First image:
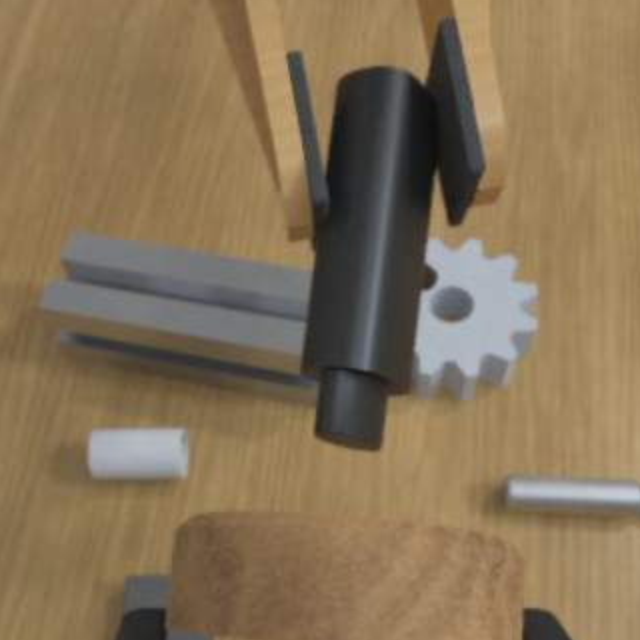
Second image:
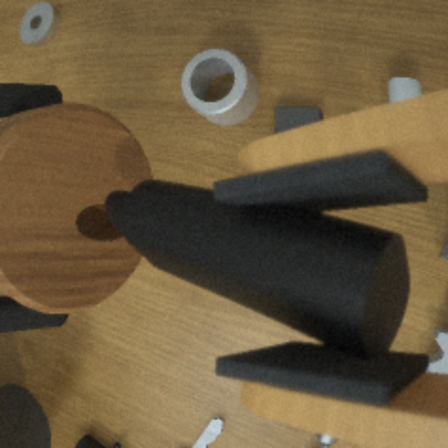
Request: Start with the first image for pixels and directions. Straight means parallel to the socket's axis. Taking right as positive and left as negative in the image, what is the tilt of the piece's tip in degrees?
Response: -3°
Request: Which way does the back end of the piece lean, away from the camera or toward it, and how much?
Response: Toward the camera, 3 degrees.
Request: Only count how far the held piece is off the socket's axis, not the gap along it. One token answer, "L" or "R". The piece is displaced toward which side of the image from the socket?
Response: L
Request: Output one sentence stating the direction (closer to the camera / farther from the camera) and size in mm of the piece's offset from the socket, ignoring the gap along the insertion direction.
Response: The piece is 5 mm closer to the camera.
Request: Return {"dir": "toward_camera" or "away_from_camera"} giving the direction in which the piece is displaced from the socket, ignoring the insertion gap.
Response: {"dir": "toward_camera"}
